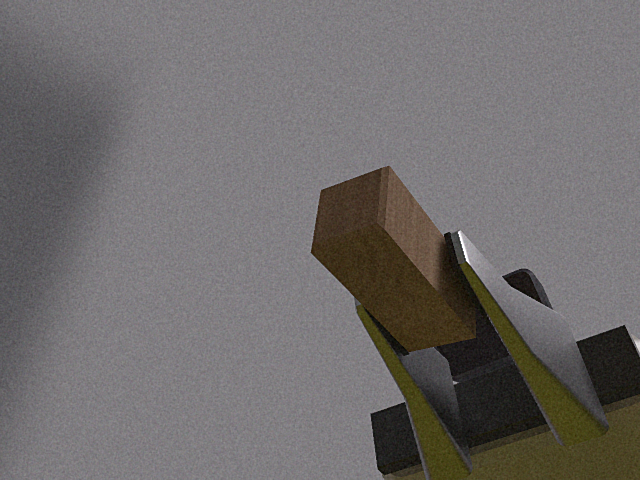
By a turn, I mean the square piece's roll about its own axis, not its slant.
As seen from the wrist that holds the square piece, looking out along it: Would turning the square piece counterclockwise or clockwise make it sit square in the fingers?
Clockwise

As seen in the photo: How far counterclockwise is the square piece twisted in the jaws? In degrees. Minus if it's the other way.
-12

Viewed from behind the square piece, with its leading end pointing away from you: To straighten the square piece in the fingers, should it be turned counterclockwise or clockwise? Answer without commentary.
Clockwise
